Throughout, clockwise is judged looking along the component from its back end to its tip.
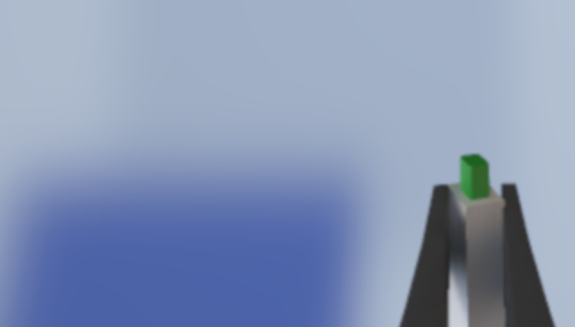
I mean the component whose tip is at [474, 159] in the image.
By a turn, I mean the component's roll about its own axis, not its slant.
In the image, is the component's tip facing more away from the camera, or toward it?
Toward
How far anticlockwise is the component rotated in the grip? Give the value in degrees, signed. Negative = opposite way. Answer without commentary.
-21
